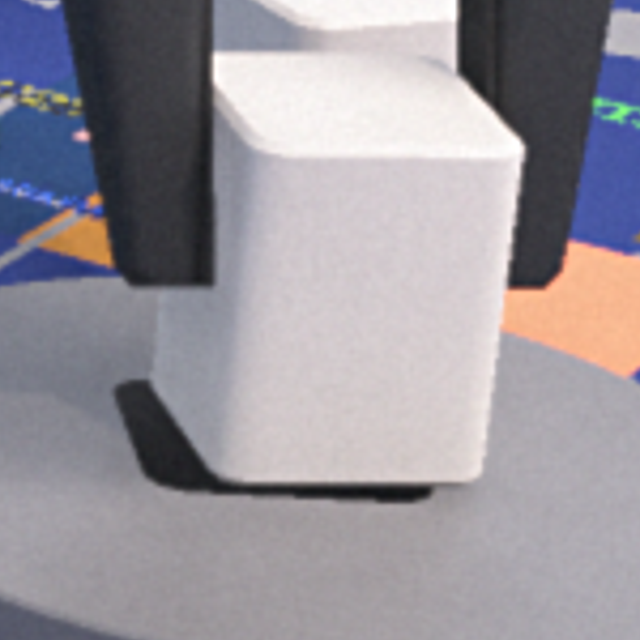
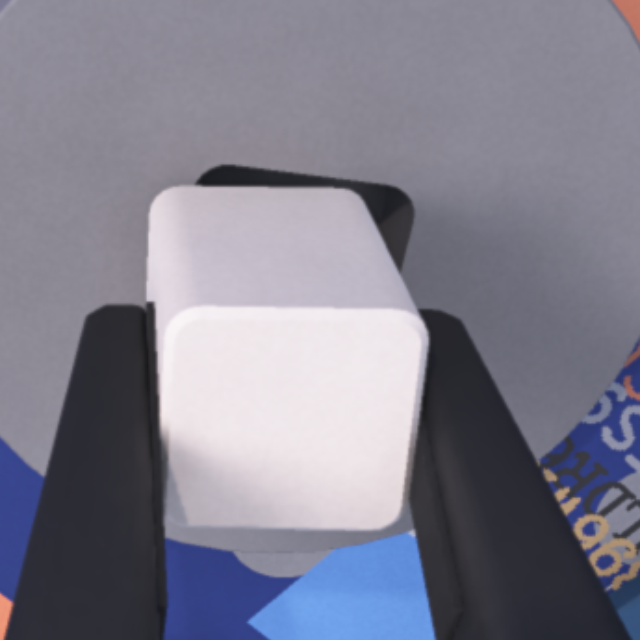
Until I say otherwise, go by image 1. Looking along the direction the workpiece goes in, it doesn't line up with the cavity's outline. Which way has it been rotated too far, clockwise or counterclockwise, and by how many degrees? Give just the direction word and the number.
counterclockwise 7
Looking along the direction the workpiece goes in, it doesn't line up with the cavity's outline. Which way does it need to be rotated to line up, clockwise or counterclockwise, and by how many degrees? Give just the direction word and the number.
clockwise 7
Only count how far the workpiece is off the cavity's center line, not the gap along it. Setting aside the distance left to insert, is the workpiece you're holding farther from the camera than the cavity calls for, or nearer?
Farther
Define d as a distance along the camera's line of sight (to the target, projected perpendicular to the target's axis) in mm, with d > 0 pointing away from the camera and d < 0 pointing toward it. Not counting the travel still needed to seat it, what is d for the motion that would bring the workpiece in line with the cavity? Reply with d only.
-2.1
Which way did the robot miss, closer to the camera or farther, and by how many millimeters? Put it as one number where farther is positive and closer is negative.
+2.1 mm
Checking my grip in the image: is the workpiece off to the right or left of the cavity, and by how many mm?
Right, 3.6 mm
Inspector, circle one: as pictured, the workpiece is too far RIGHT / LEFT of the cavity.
Right
